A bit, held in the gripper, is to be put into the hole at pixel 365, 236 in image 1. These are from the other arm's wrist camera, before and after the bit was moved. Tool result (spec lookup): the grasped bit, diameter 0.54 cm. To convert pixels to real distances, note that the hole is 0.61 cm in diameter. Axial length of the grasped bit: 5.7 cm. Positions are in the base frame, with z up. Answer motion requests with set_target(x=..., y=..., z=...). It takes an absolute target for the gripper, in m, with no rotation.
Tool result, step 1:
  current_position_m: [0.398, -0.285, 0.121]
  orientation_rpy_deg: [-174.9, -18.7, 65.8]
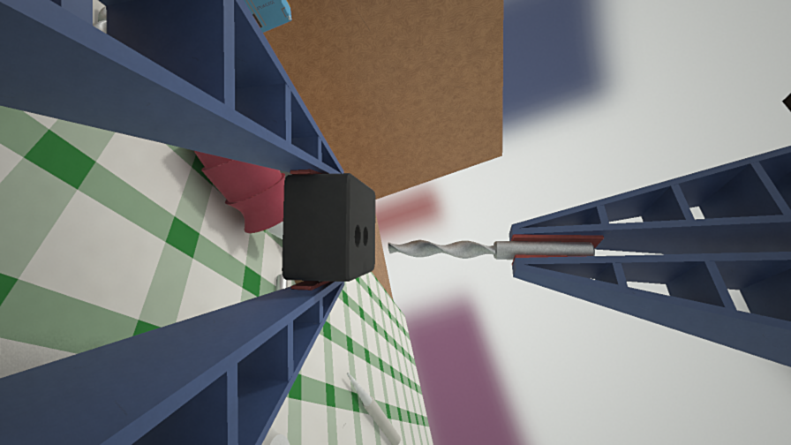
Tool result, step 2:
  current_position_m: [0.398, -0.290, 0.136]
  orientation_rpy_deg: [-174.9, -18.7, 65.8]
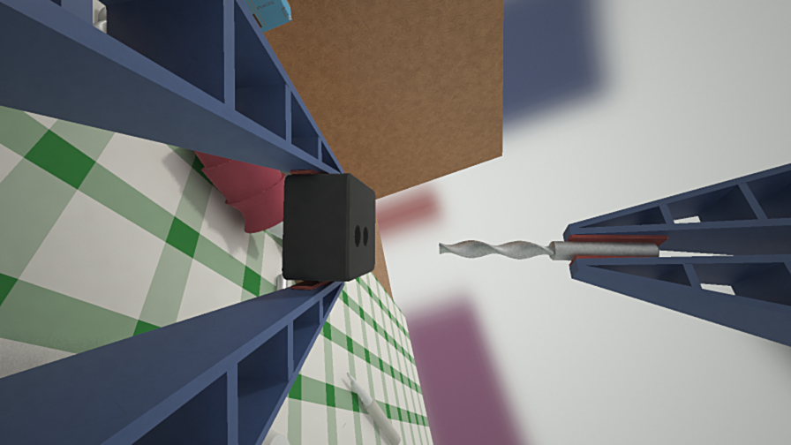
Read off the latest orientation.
[-174.9, -18.7, 65.8]
